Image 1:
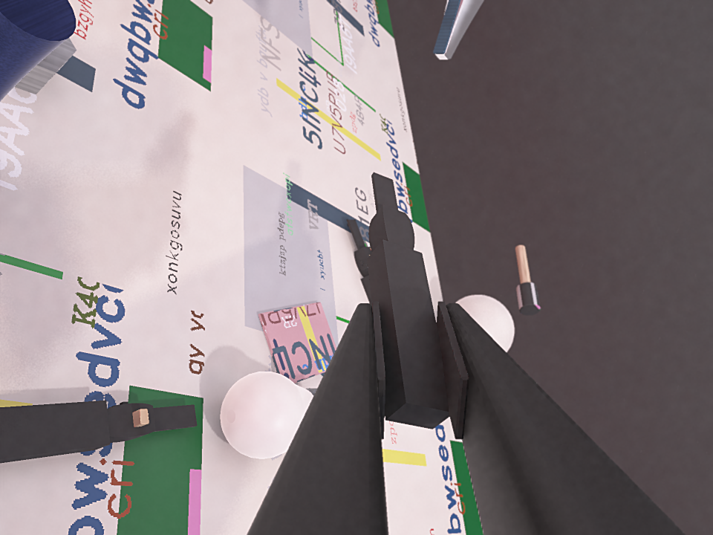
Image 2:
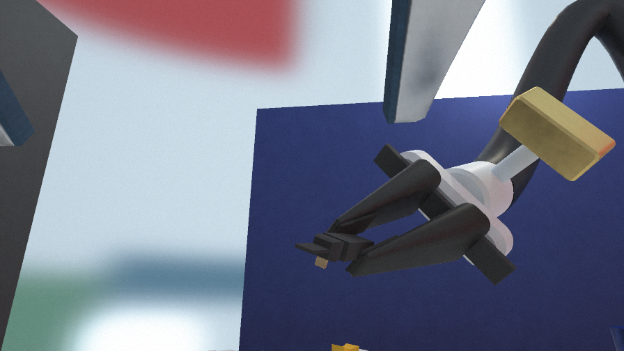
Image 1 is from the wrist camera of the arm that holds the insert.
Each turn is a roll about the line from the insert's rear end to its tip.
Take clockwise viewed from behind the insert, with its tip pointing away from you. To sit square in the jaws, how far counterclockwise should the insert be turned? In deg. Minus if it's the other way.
29
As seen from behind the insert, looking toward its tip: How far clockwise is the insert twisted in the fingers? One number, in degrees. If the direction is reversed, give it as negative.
29
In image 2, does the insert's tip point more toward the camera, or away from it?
Toward
